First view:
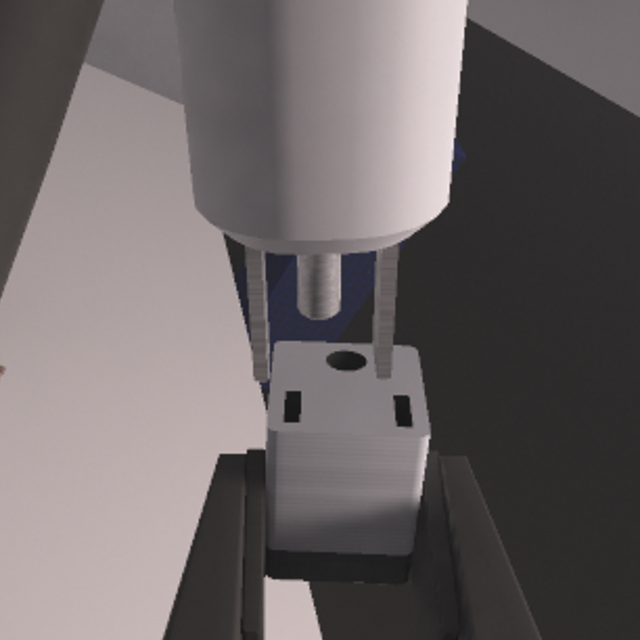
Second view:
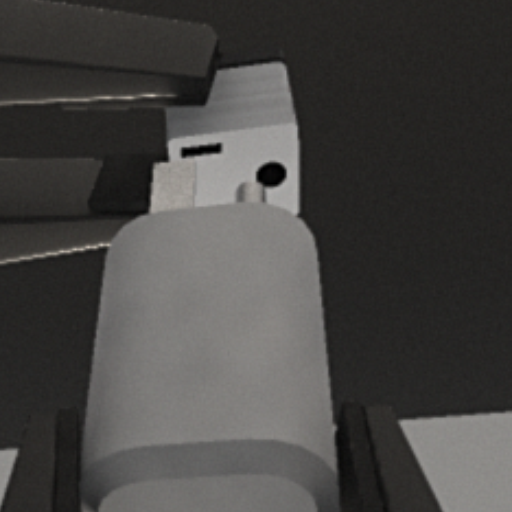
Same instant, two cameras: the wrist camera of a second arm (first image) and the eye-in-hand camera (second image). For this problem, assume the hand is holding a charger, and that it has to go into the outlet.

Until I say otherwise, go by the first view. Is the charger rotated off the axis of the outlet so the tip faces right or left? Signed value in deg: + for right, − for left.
2.9

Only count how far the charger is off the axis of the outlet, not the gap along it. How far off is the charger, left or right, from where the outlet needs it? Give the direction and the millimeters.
3.4 mm left

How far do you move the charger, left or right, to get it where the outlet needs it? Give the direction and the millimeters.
3.4 mm right

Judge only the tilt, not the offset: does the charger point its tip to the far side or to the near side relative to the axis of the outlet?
far side

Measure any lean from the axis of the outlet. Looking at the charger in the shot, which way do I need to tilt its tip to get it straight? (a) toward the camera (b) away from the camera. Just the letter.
a

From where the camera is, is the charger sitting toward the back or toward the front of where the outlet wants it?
front

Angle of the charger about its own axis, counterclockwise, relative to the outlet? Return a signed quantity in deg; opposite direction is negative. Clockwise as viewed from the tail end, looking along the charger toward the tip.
1.8

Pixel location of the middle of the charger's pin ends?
(320, 339)

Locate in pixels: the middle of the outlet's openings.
(347, 385)

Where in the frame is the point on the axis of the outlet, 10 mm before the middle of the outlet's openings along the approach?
(353, 308)

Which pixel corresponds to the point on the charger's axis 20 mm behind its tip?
(319, 159)

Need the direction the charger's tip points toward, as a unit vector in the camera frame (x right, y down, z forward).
[0.02, 0.74, 0.68]

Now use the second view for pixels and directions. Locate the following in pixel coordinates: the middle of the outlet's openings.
(235, 179)

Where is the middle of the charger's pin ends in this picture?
(213, 196)

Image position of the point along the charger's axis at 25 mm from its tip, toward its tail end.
(211, 301)

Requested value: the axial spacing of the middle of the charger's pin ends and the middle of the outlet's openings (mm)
8.1

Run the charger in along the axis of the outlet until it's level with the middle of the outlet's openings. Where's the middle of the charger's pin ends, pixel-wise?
(210, 164)

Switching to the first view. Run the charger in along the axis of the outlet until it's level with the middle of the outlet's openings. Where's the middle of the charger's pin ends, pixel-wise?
(317, 401)
